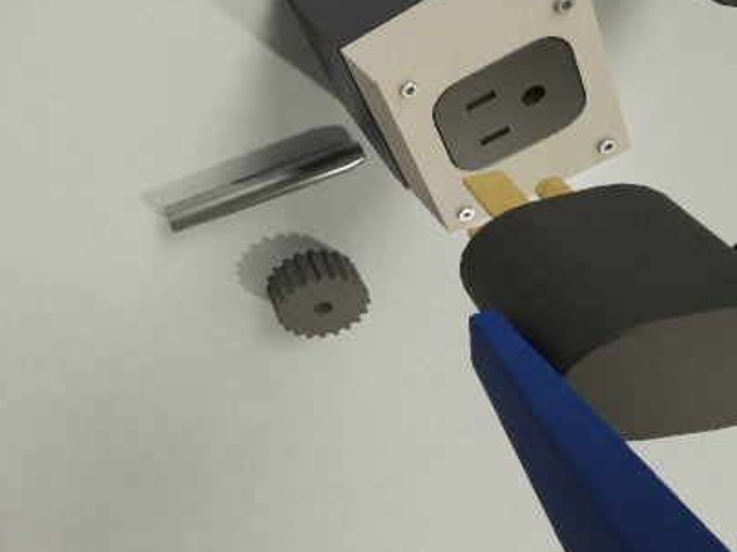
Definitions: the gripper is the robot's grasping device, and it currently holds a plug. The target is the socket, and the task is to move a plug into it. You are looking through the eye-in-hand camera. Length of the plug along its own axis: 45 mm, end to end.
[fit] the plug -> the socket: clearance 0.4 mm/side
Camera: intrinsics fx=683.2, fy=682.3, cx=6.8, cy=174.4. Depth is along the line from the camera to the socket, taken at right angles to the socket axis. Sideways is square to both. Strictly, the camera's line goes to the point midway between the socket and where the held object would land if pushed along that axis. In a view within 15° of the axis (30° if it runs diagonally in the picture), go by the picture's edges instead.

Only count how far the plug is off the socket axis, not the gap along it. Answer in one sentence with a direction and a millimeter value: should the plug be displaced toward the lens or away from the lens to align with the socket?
It should be displaced 27.4 mm away from the lens.
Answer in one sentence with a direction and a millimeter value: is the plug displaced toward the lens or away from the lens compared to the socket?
It is displaced 27.4 mm toward the lens.
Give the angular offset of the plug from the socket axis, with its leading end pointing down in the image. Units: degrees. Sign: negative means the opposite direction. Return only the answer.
-4
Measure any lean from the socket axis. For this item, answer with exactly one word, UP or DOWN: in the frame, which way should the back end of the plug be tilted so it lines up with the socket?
UP
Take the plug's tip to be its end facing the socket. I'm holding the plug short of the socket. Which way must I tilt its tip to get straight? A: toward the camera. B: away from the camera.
A
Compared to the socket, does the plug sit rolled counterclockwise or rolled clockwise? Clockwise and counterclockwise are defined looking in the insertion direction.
Clockwise
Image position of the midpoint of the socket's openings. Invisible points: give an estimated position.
(508, 108)
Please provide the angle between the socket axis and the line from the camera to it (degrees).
45 degrees
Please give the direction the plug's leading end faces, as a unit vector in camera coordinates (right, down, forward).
[0.09, -0.54, 0.83]
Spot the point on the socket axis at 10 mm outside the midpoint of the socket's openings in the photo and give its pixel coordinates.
(535, 127)
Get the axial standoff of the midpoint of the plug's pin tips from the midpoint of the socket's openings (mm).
44.6 mm
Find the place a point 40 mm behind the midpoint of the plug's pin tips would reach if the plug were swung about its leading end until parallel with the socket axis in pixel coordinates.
(691, 354)
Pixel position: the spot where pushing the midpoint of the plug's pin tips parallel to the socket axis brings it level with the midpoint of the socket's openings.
(397, 91)
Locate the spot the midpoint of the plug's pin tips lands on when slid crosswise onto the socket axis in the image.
(652, 213)
